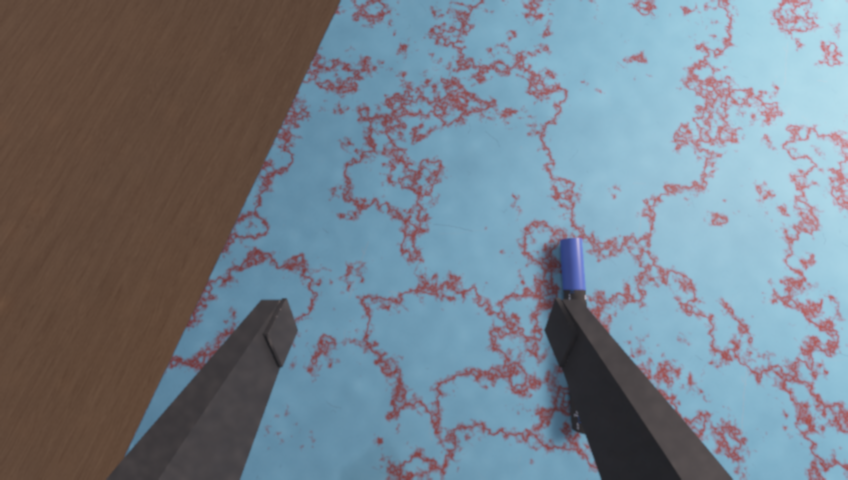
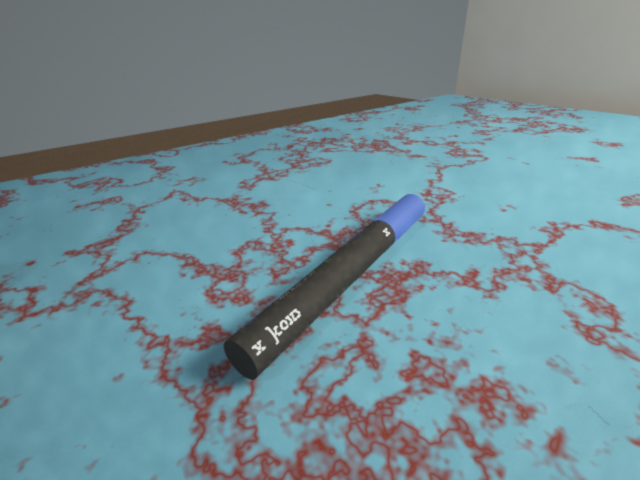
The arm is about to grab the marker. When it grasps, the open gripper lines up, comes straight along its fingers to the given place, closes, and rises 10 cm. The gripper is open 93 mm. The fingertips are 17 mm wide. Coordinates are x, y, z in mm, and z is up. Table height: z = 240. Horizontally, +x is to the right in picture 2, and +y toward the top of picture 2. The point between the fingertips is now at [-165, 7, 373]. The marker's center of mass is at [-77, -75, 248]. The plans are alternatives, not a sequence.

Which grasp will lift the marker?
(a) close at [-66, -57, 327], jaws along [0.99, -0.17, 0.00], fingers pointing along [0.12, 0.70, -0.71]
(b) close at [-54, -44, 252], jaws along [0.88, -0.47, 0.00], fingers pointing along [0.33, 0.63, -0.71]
(b)
